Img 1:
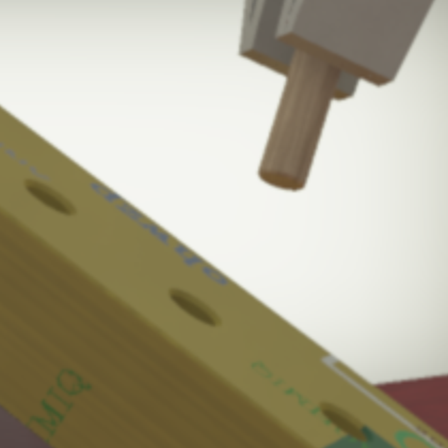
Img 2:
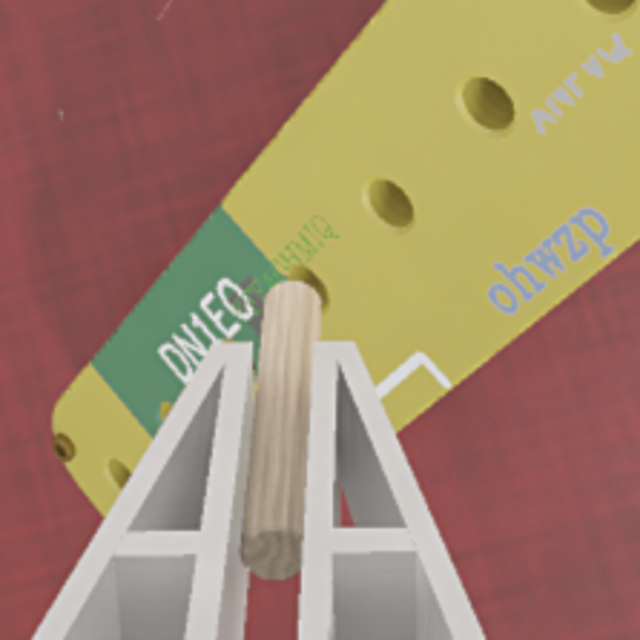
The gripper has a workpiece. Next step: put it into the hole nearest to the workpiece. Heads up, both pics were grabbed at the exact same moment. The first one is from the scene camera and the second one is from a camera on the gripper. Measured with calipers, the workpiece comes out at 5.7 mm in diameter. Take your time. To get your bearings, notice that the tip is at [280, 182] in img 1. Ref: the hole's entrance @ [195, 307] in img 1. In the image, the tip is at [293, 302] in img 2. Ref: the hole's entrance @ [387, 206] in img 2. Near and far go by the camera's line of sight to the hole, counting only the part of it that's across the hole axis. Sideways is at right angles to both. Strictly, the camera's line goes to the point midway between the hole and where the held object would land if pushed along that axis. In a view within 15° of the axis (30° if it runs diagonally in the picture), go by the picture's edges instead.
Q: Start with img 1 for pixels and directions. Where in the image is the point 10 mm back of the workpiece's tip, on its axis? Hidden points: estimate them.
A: [305, 102]
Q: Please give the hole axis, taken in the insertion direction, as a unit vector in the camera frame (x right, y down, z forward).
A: [-0.51, 0.80, 0.31]
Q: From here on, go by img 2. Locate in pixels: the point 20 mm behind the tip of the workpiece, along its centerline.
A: [282, 451]
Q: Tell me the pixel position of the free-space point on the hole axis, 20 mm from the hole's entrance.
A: [279, 314]
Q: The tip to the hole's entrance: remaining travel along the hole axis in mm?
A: 17.8 mm
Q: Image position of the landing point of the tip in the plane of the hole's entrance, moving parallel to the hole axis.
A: [387, 207]
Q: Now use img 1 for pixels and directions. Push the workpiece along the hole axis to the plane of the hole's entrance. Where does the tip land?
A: [196, 308]
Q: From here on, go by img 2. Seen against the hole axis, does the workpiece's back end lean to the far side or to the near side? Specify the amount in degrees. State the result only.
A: 25° to the near side
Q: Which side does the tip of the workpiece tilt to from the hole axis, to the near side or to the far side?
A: far side
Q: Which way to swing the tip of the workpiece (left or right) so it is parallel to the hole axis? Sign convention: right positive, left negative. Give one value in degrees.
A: 25
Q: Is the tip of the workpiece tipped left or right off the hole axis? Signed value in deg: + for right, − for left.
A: -25
